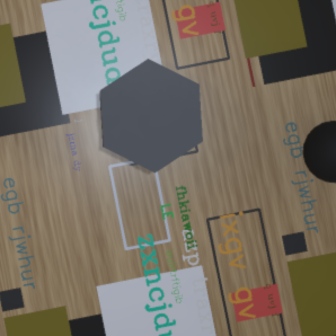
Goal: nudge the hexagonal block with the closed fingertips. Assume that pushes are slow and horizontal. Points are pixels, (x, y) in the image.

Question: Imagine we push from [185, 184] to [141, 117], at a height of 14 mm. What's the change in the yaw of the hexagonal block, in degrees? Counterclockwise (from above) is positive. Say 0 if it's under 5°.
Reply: -15
